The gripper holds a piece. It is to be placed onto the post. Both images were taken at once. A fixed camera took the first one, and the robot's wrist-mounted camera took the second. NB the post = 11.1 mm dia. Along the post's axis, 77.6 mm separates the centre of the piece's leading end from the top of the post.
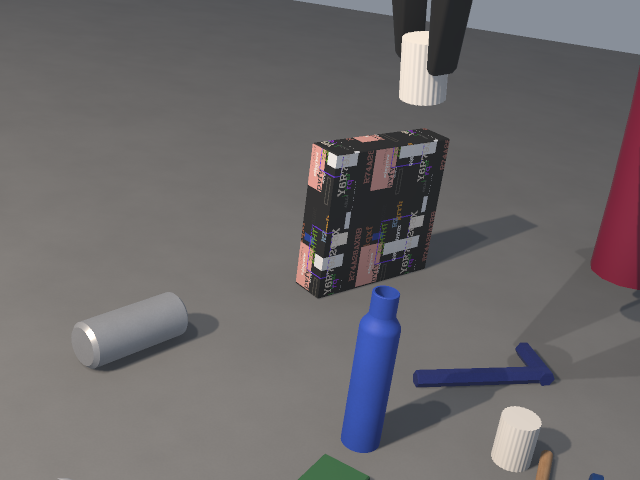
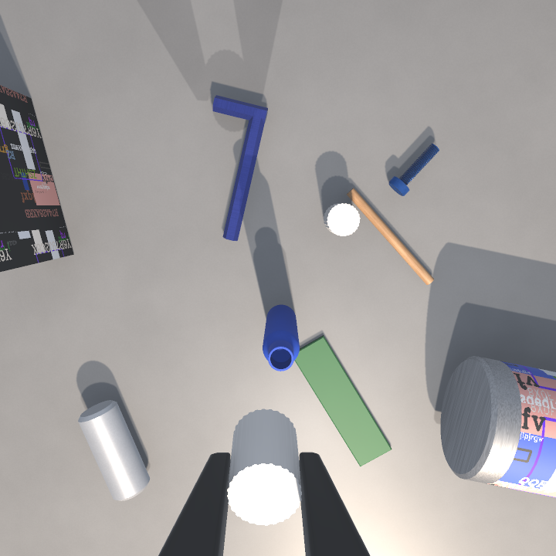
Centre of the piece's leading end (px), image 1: [422, 97]
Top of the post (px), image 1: [386, 292]
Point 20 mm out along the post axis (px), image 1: [394, 246]
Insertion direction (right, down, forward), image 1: [-0.12, 0.90, 0.42]
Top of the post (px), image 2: [280, 358]
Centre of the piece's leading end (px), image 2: [264, 436]
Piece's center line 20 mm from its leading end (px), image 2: [264, 489]
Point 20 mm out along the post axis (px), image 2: [280, 375]
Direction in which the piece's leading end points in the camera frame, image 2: [-0.02, -0.29, 0.96]
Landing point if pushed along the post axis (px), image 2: [271, 350]
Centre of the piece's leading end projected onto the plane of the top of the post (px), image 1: [388, 286]
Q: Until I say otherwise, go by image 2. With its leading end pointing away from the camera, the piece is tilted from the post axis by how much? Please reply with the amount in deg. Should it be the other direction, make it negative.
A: -8
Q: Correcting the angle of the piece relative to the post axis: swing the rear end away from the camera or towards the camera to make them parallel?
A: Towards
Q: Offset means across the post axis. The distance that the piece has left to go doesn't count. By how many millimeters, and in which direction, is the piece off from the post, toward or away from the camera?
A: 3.4 mm toward the camera
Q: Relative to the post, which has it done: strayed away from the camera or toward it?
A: toward
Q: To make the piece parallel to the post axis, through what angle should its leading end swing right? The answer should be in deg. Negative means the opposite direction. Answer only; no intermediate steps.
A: +2
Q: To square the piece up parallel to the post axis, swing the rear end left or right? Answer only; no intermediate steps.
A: Left
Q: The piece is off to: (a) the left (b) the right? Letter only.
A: a
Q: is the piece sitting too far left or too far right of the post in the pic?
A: too far left
